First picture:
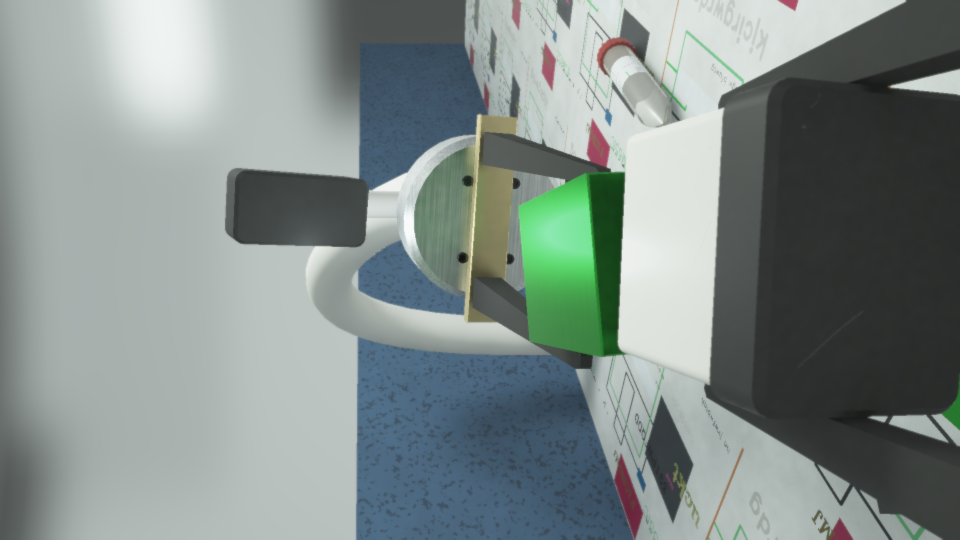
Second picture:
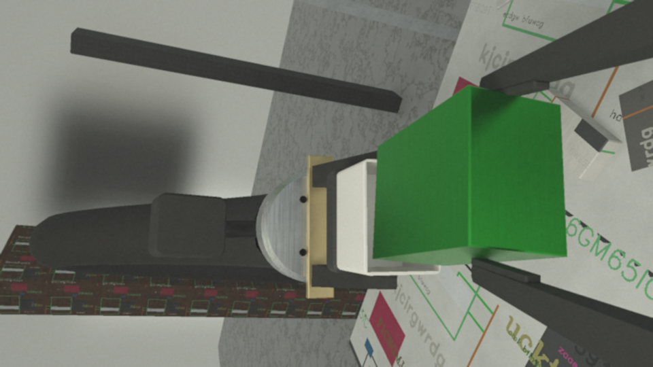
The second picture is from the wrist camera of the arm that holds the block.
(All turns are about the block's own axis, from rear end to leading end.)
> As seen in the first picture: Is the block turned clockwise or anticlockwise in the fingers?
Anticlockwise
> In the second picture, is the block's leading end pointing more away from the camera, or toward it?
Away
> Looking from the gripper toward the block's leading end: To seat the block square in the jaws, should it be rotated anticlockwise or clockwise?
Anticlockwise
